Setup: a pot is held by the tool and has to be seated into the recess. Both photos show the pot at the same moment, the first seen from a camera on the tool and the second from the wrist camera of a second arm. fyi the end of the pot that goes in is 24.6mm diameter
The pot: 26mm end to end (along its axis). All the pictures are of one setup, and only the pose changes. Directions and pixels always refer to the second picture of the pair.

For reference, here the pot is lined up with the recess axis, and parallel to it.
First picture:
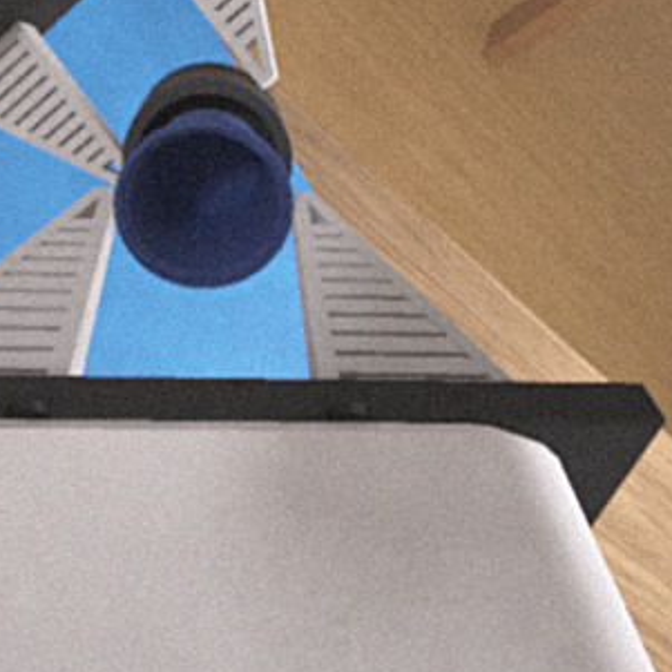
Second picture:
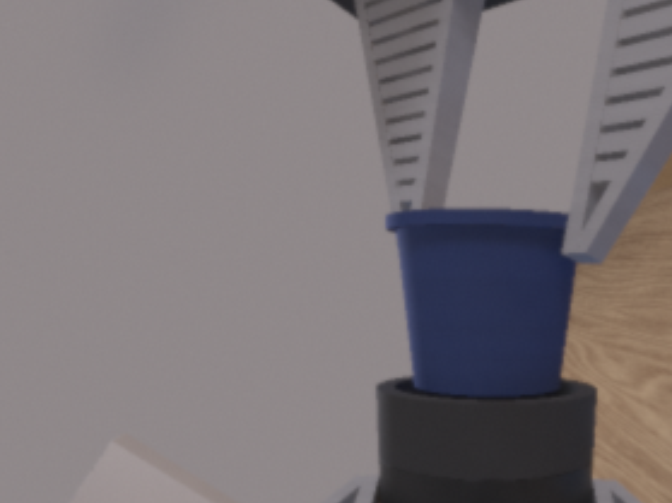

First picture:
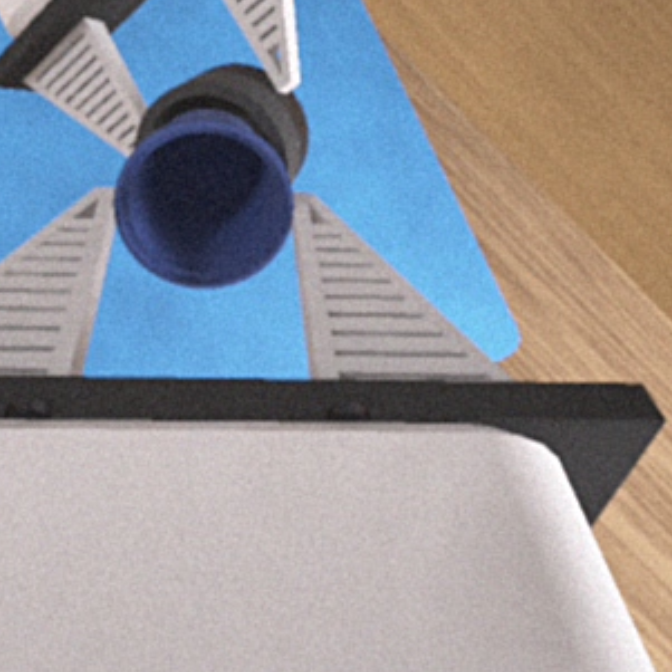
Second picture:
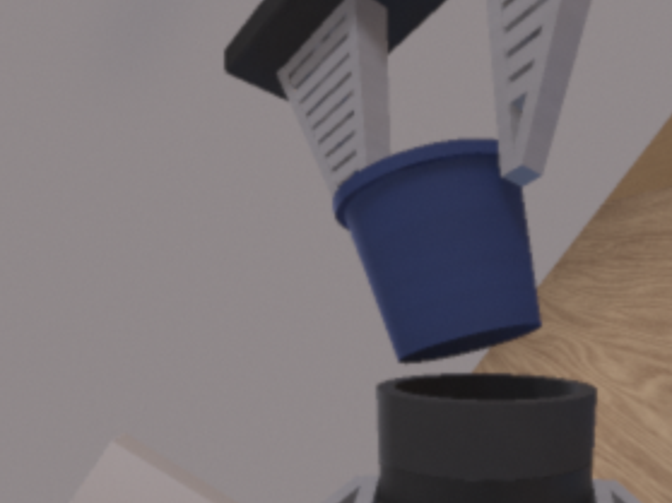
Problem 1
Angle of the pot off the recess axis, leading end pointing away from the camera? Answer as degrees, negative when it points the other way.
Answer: -11
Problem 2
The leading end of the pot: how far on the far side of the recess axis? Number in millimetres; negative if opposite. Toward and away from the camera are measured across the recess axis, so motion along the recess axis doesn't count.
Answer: 0.1
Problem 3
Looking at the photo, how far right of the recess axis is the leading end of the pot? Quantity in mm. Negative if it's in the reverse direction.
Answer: -2.9
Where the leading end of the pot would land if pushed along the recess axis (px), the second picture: [470, 385]

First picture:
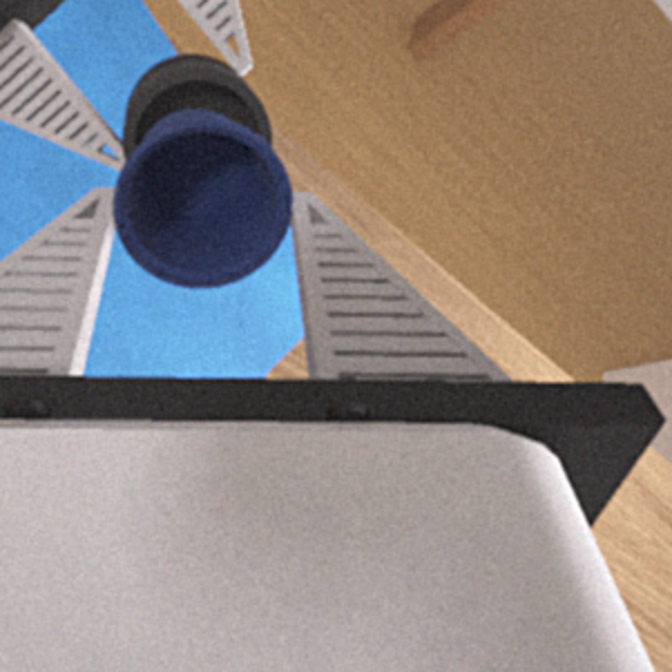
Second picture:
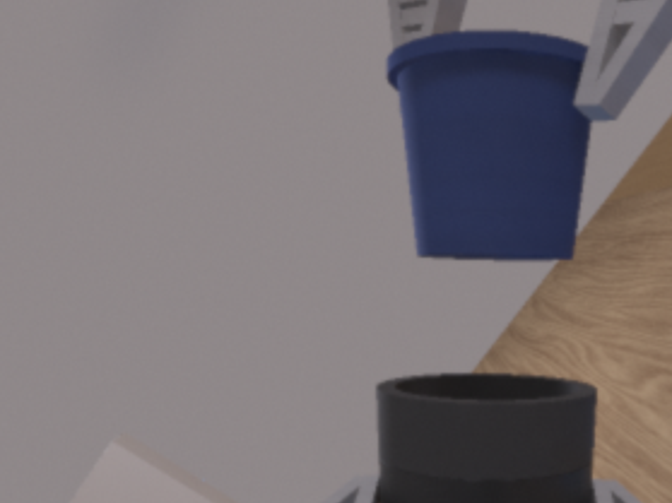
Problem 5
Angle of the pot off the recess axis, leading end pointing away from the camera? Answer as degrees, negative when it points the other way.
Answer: 0
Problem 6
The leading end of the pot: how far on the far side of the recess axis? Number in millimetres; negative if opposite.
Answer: -2.1
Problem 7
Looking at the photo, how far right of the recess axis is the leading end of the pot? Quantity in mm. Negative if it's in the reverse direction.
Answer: 1.1
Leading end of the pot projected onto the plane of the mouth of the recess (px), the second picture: [493, 387]

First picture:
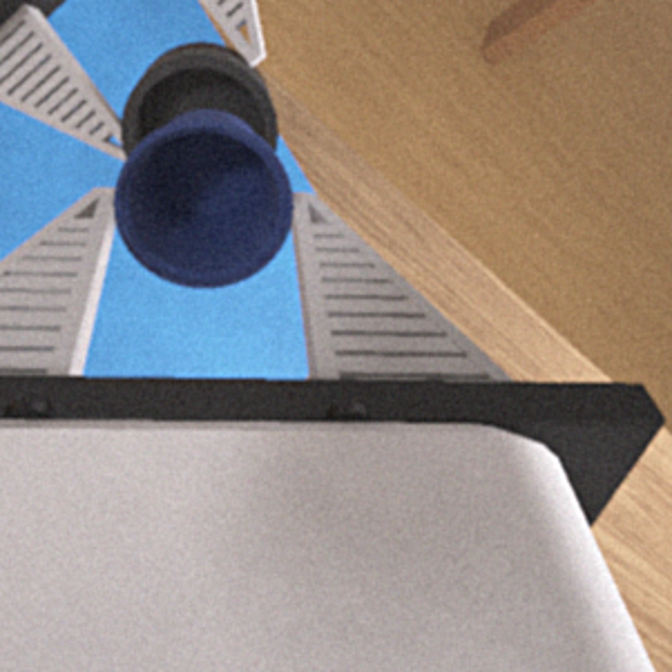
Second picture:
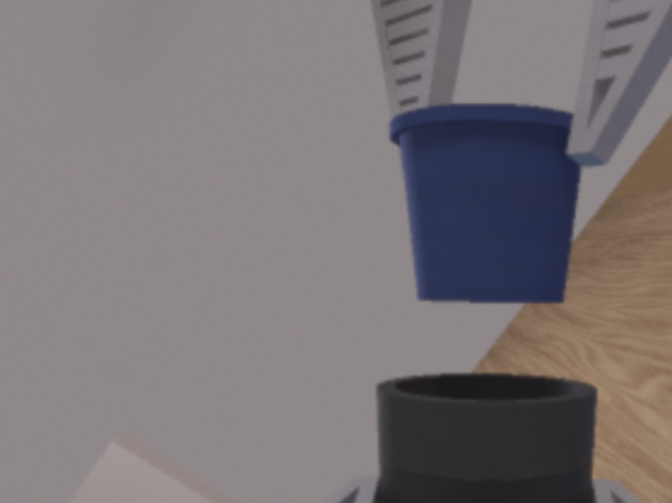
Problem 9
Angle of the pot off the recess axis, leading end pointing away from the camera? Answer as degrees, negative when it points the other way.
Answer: 0
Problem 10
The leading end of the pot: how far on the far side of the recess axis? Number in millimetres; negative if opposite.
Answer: 3.7
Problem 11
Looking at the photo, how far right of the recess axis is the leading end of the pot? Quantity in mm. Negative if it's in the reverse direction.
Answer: 0.5
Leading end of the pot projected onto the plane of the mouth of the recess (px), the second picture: [489, 383]

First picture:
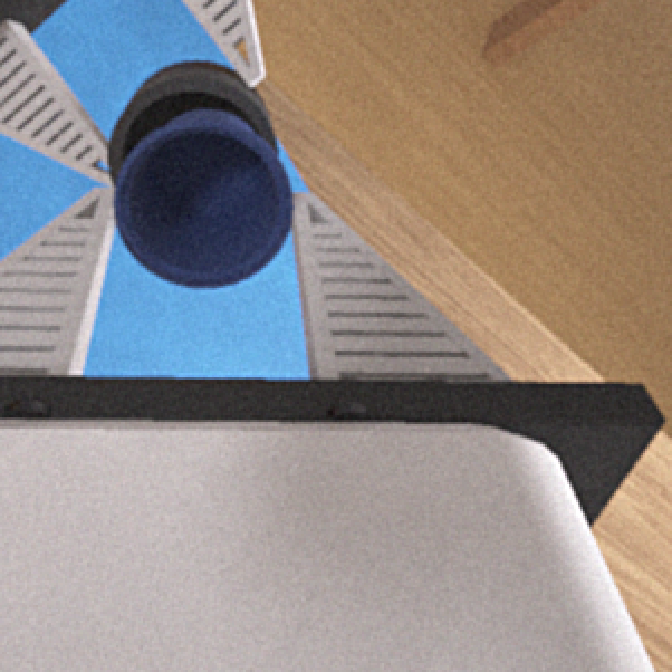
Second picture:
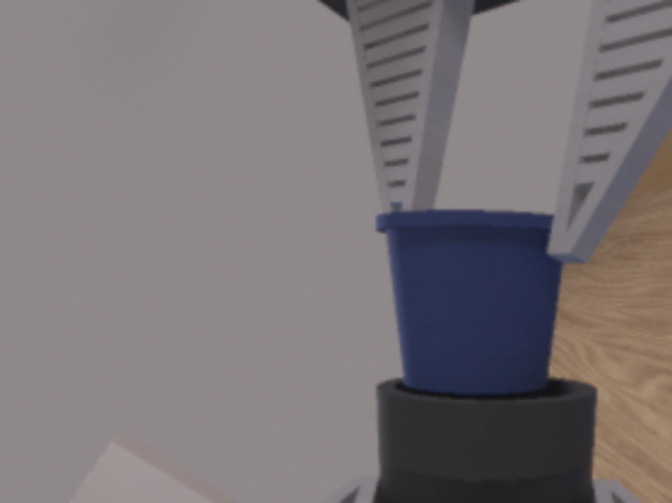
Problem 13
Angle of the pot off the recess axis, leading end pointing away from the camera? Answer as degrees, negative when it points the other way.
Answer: 0
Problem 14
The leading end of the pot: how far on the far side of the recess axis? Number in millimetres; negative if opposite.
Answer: 2.4
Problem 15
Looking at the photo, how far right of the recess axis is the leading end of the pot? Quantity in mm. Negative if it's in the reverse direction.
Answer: -1.9
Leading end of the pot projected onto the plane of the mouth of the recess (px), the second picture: [476, 383]

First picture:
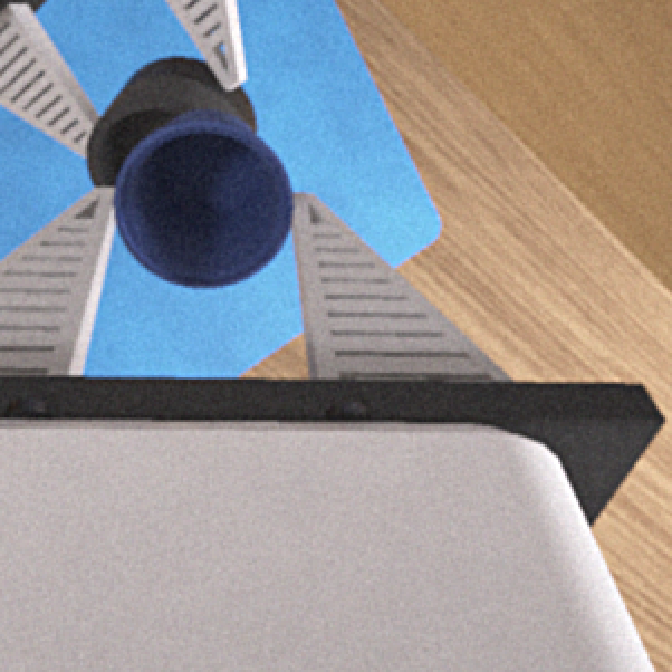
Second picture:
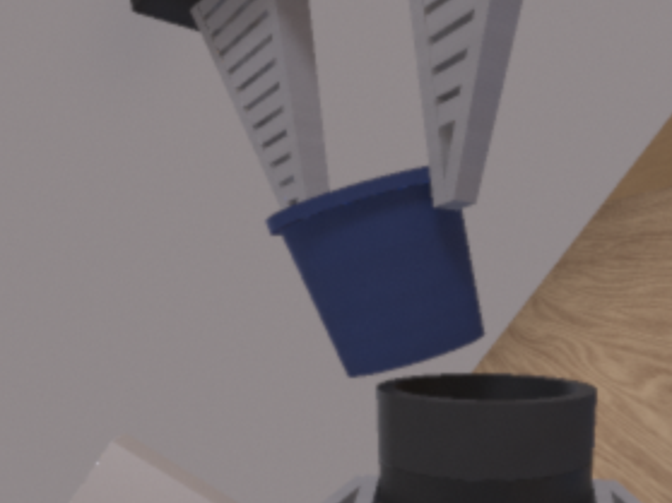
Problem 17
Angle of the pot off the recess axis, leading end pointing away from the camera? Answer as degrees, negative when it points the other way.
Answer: 3
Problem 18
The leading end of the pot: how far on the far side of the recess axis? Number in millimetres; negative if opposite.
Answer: 4.0
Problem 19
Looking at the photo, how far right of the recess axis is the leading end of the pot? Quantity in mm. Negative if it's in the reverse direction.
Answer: -12.1
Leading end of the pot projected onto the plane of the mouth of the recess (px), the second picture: [416, 382]
